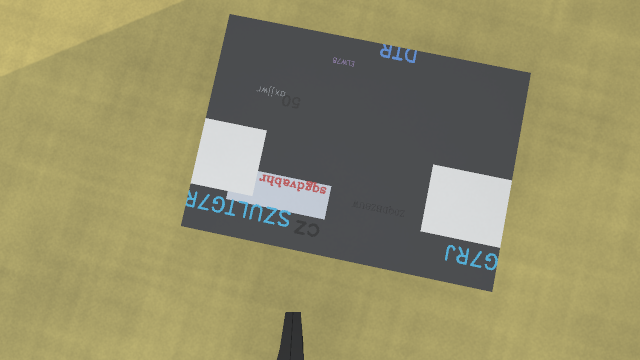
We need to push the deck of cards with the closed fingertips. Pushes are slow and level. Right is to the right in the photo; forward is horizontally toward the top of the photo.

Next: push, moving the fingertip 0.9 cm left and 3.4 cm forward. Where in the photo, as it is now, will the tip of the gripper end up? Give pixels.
[264, 204]

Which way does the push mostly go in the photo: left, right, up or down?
up

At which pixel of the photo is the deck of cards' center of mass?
[355, 153]

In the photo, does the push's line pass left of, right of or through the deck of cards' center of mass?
Left of it

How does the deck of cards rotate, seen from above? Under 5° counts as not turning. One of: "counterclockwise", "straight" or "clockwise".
clockwise

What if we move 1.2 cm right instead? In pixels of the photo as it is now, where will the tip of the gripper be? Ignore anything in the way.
[336, 324]
